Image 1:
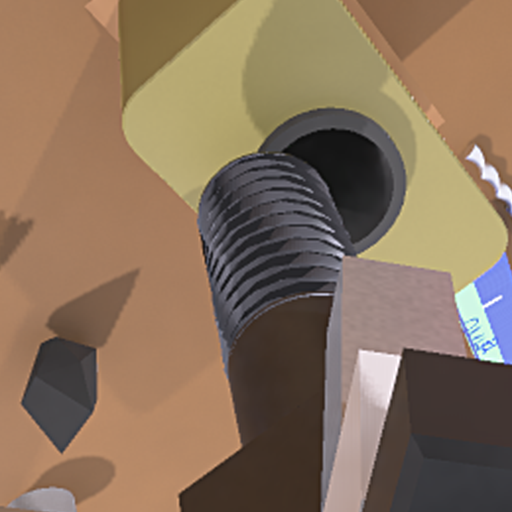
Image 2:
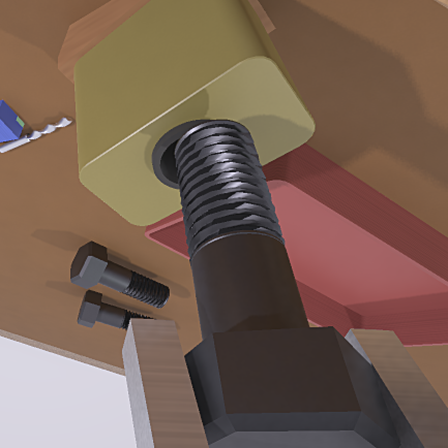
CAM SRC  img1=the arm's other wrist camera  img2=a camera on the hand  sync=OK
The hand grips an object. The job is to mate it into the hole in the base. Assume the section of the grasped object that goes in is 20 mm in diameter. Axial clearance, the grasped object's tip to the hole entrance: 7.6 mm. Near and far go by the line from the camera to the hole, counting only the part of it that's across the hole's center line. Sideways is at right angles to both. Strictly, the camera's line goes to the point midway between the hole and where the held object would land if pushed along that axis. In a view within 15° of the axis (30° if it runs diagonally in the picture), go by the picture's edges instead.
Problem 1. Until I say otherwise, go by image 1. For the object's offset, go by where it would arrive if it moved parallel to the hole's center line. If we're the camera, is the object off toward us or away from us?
toward us
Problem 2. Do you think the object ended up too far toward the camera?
Yes
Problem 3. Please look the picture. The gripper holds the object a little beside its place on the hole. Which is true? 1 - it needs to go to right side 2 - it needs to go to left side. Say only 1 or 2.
1
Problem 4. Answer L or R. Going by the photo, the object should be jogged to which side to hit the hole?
R
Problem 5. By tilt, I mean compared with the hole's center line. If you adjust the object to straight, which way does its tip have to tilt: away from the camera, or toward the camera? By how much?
Away from the camera, 3 degrees
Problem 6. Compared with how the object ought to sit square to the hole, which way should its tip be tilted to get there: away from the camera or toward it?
Away from the camera
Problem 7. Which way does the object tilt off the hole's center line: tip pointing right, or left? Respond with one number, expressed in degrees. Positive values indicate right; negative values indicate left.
0
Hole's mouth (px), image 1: (329, 192)
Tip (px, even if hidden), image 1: (264, 211)
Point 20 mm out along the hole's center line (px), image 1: (356, 254)
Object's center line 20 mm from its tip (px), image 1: (287, 287)
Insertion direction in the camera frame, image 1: [-0.20, -0.59, 0.78]
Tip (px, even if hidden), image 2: (212, 147)
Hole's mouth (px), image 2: (196, 160)
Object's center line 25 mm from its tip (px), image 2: (228, 220)
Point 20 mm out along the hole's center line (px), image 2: (210, 211)
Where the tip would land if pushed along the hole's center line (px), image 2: (206, 128)
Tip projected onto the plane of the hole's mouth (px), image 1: (257, 189)
